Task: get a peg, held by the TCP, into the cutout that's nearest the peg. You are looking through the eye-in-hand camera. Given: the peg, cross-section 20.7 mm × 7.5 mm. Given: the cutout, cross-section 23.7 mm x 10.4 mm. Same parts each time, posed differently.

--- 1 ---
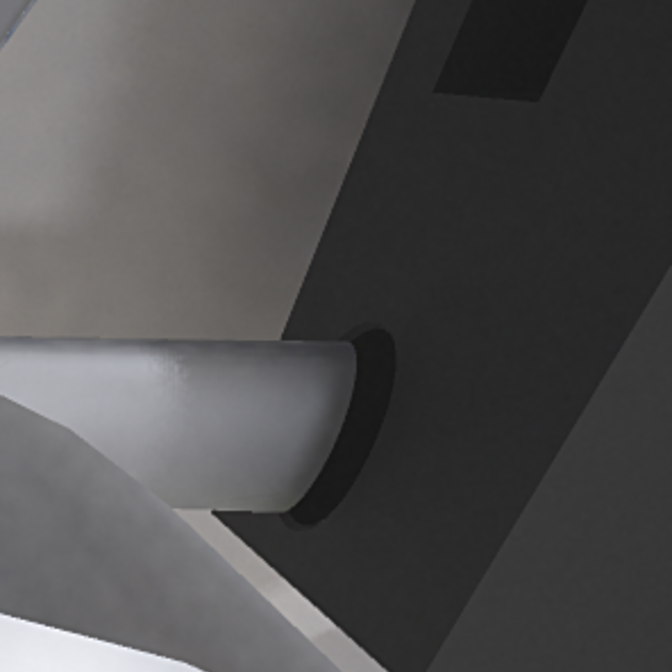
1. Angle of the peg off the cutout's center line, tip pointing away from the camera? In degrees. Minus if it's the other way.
0
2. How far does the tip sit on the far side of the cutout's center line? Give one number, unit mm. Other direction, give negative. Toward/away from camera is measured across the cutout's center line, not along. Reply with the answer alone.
0
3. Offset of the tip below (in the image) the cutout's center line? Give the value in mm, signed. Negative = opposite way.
0

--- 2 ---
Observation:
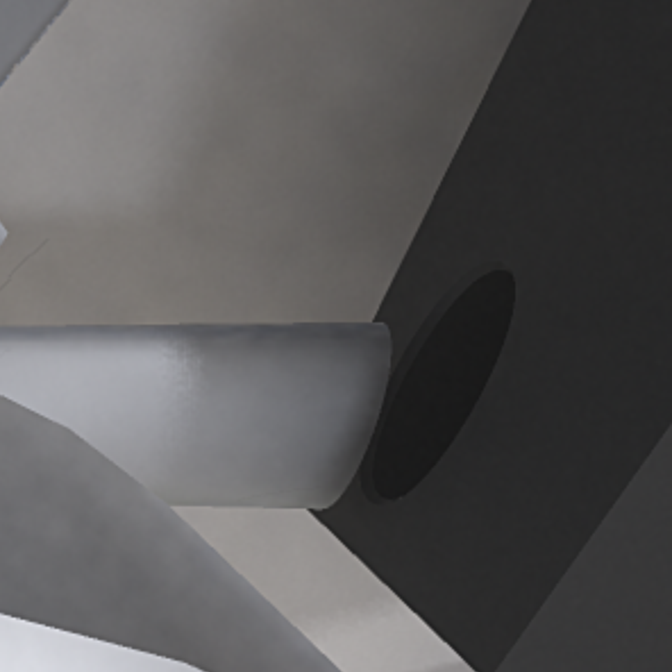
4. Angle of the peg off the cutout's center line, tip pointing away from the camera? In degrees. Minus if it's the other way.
3
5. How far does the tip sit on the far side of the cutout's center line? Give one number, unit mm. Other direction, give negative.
5
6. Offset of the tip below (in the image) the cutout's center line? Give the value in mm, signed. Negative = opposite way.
4

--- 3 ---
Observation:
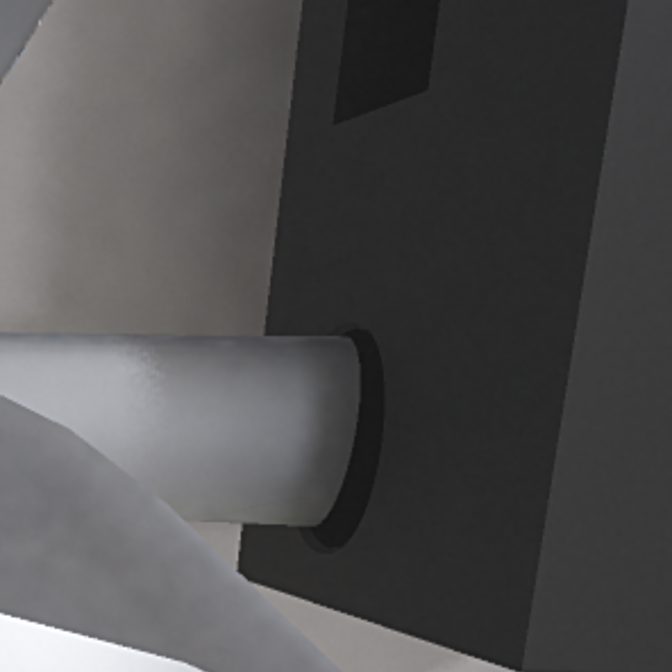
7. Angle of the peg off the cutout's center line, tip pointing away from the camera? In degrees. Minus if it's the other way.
-2
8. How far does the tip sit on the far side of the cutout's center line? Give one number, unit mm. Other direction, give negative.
1
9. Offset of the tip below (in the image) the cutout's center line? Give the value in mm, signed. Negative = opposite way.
-1

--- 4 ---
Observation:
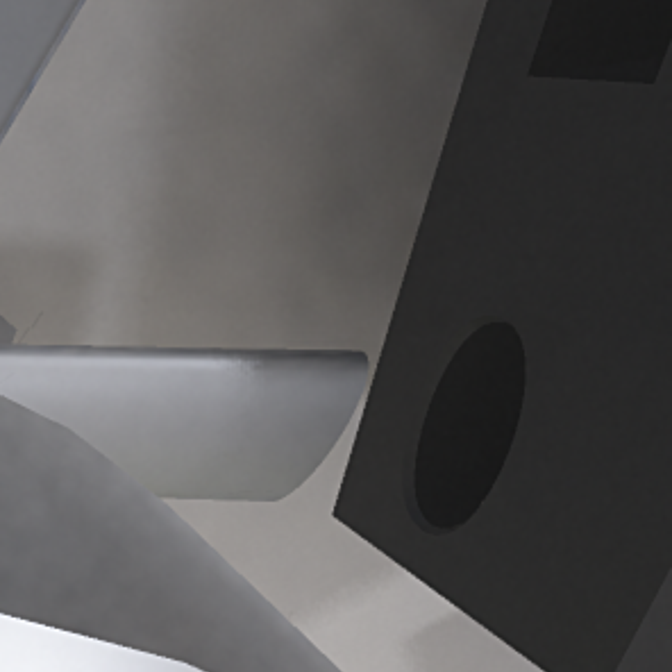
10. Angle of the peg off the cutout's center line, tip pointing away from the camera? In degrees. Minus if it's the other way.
4
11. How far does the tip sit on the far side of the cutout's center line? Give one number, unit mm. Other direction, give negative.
3
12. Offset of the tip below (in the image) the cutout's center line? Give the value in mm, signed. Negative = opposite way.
-1

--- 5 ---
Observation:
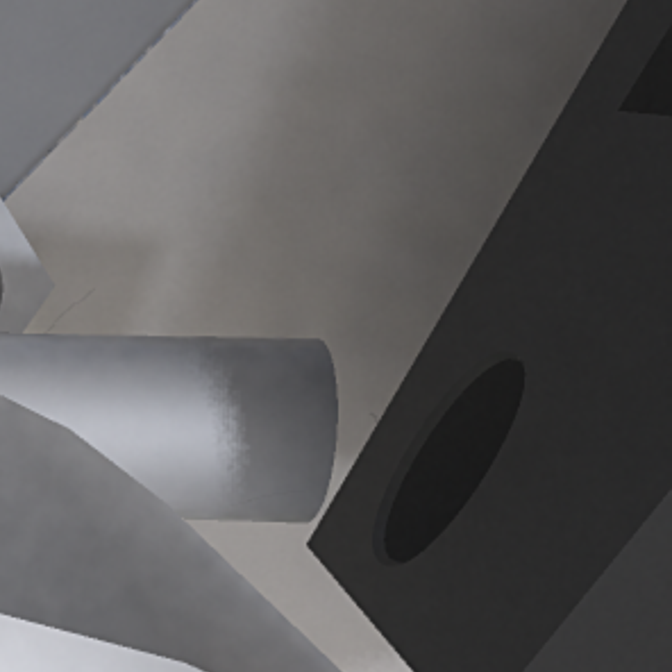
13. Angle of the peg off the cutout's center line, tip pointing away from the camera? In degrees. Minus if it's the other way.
10
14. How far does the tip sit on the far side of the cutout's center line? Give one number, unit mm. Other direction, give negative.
3
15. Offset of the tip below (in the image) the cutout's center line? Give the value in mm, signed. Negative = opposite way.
-1
